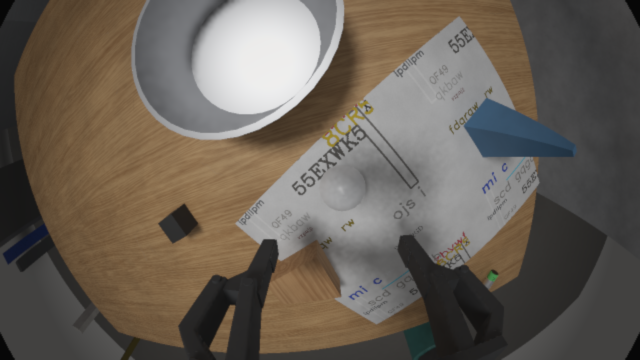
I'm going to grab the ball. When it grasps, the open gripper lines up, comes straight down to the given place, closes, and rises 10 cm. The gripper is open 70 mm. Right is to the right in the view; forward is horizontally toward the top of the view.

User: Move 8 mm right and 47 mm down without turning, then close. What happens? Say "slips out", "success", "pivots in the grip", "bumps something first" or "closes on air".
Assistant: slips out

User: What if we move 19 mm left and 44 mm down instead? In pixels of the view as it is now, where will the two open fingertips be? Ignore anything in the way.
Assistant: [263, 212] and [356, 211]

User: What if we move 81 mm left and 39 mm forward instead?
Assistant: [150, 182] and [250, 180]

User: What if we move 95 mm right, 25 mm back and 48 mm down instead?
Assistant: [404, 234] and [468, 227]
